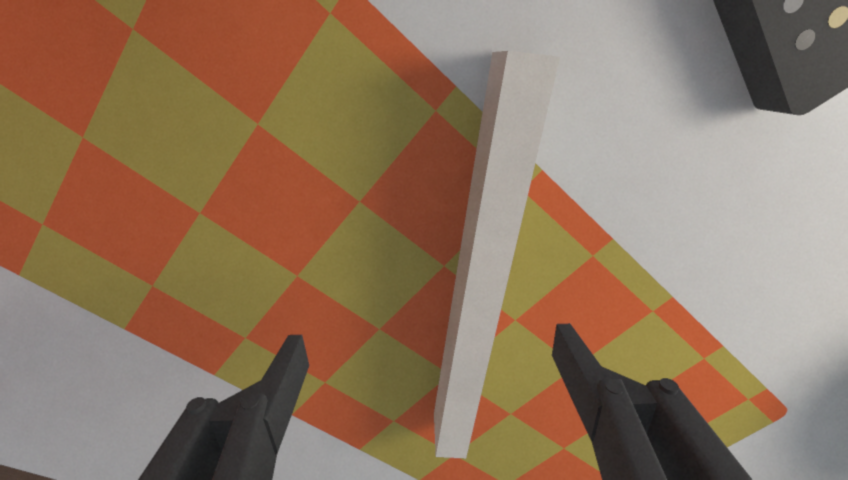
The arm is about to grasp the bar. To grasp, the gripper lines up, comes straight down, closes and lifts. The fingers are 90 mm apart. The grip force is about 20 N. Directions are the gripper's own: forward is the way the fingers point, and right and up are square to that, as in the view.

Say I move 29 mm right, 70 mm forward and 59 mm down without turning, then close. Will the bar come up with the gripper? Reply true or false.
true

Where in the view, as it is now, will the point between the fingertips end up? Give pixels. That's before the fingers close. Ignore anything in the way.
[476, 338]

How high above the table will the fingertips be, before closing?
6 mm

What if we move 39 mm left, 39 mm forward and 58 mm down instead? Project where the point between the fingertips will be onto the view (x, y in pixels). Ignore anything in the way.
[357, 381]

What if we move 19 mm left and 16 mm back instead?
[374, 382]

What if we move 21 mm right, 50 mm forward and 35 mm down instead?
[469, 329]

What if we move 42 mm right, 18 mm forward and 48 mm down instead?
[523, 394]

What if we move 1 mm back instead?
[429, 346]

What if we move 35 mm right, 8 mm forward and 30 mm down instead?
[514, 382]

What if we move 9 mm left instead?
[405, 346]
